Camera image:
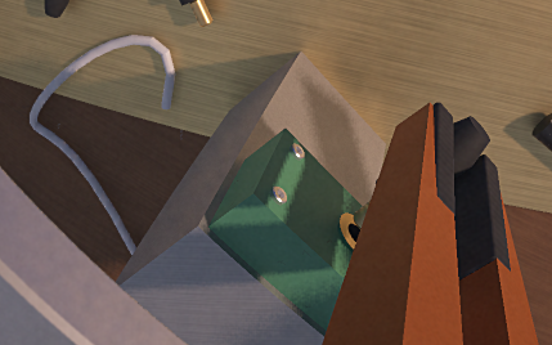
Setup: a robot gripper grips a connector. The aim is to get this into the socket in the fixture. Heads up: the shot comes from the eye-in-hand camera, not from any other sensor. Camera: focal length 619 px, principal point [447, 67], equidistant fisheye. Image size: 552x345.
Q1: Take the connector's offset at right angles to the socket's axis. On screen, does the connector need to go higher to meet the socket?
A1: No
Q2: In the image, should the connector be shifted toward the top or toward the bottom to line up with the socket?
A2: Toward the bottom
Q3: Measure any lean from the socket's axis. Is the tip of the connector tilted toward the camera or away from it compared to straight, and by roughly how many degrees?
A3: Toward the camera, 3°
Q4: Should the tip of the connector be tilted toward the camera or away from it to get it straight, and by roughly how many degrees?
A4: Away from the camera, 3°
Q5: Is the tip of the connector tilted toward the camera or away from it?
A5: toward
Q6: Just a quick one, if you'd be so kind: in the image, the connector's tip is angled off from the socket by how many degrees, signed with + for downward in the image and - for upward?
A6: +4°
